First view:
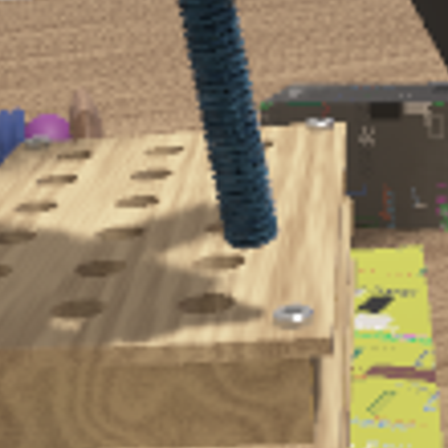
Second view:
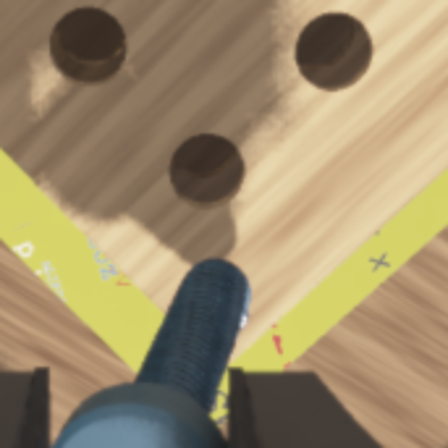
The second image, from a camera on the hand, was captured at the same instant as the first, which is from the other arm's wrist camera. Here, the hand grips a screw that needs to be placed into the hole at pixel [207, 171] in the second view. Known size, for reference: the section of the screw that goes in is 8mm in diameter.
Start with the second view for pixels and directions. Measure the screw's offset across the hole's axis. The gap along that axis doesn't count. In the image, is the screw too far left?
No
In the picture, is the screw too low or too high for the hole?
It's too low in the picture.
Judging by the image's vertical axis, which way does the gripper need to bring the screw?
Up
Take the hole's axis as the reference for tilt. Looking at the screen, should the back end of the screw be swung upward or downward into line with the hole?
upward
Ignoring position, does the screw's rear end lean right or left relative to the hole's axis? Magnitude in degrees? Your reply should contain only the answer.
10.3 deg left
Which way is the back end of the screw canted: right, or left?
It's canted left.
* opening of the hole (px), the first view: (206, 303)
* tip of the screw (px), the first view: (252, 237)
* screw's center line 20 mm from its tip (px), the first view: (227, 108)
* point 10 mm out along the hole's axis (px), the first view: (201, 239)
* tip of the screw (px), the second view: (216, 290)
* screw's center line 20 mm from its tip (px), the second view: (188, 356)
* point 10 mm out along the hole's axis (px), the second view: (210, 190)
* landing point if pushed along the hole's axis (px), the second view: (211, 262)
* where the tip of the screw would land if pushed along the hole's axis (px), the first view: (258, 317)
